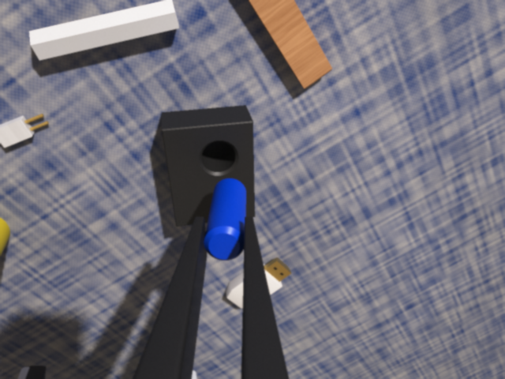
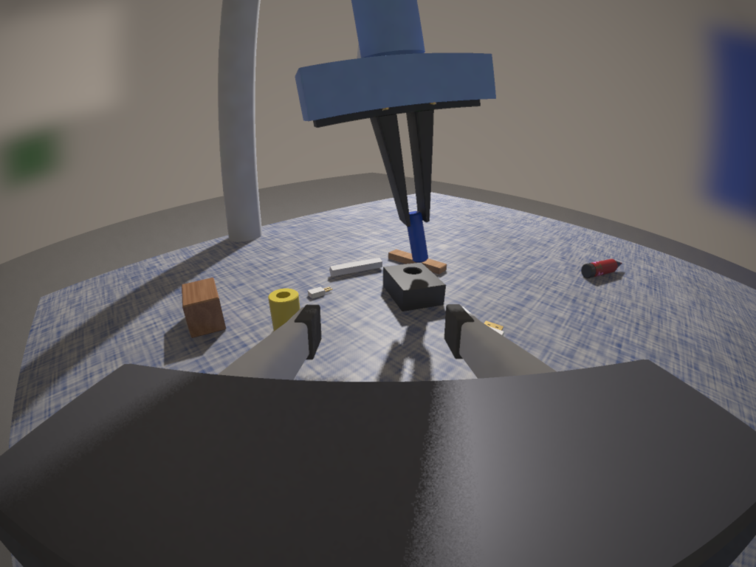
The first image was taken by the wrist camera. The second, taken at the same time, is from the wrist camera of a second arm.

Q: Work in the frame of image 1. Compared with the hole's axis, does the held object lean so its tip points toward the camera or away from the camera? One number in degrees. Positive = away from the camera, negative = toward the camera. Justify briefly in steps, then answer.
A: Tip at [230, 191]
30 mm back along its center line: [225, 229]
If it were straight, that would be at [241, 237]
The difference has a component of 10.1 px toward the camera
At about 2.25 px/mm, that's 10.1 / 2.25 = 4.5 mm
Its tail end leans asin(4.5 / 30) = 9° that way, so its tip points away from the camera
=> 9
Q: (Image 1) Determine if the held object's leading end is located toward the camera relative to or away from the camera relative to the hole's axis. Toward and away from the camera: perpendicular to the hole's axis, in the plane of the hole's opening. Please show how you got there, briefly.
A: Image 1: tip at [230, 191], hole at [218, 158]
Image 2: tip at [420, 260], hole at [412, 270]
Let g be the gap along the axis, d the offset away from image 1's camera, and s the offset to the right in image 1
s ≈ 1.3 mm
In image 1 it looks 14.2 mm out along the axis: 0.48 g + 0.88 d - 0.01 s = 14.2
In image 2 it looks 8.6 mm out along the axis: 0.92 g - 0.33 d + 0.21 s = 8.6
Solving: g = 12.4 mm, d = 9.4 mm
=> Away
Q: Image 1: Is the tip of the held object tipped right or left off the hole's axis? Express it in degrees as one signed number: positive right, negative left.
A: 9
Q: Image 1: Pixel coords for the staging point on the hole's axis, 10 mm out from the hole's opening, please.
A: [221, 170]
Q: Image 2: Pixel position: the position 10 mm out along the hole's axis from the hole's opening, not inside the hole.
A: [413, 259]
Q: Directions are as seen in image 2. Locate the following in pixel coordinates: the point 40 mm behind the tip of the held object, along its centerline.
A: [412, 213]
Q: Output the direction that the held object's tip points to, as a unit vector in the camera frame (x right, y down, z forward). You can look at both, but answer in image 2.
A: [0.19, 0.91, 0.36]
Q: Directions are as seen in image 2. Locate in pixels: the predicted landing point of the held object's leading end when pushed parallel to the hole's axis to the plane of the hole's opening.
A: [419, 274]
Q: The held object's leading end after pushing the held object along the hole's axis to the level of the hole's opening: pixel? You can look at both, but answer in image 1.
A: [226, 176]
